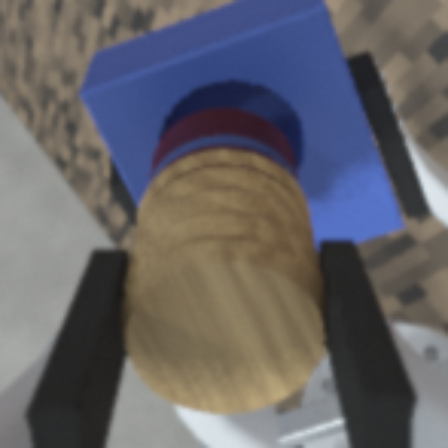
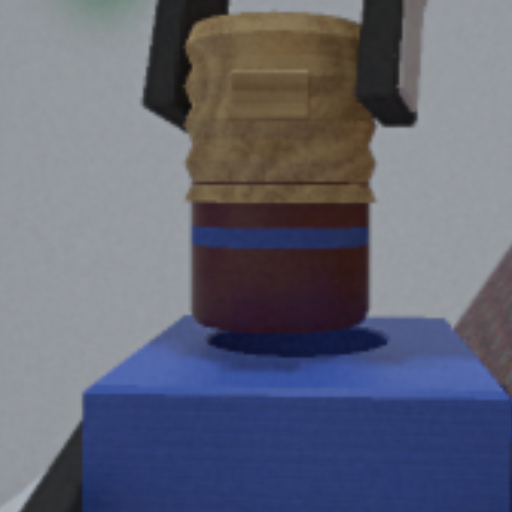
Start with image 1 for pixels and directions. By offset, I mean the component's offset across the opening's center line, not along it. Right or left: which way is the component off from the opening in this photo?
It's off to the left.
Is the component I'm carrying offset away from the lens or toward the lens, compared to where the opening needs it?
It's offset away from the lens.
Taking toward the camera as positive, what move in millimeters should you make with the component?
2.8 mm
